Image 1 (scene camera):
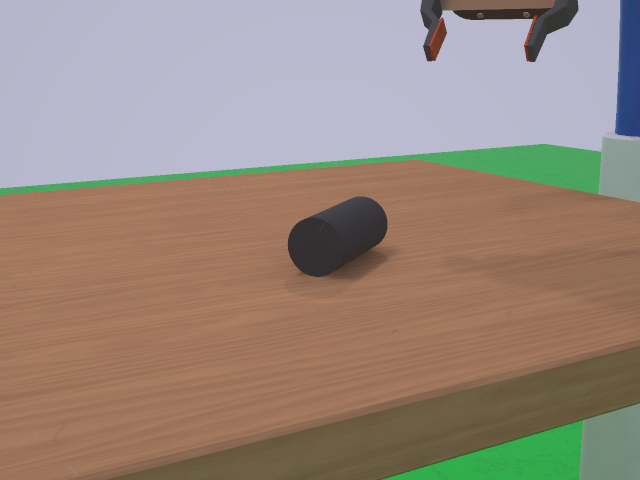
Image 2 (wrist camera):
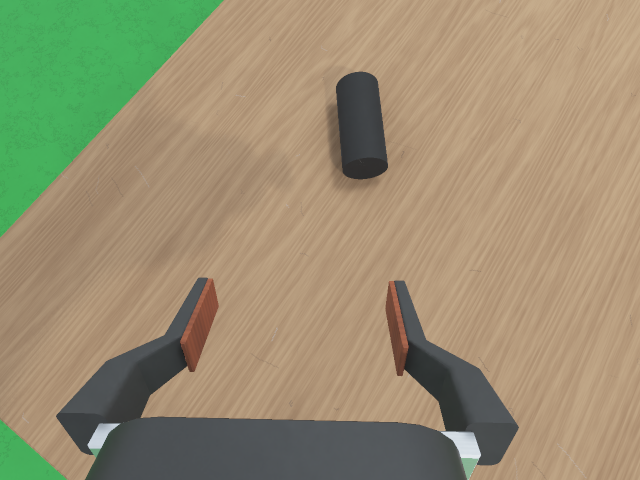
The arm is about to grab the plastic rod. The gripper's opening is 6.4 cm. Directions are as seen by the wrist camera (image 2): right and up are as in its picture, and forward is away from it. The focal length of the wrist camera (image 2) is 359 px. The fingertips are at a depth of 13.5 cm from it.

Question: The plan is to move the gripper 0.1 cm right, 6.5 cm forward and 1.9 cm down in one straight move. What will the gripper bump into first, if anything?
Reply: Nothing

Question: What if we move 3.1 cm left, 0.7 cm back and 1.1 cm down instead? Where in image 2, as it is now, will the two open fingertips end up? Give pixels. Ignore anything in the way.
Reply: (123, 326) and (301, 329)

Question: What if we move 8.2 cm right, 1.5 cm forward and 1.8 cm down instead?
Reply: (421, 330) and (577, 333)

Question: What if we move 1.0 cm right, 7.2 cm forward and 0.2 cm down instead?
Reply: (269, 277) and (380, 279)
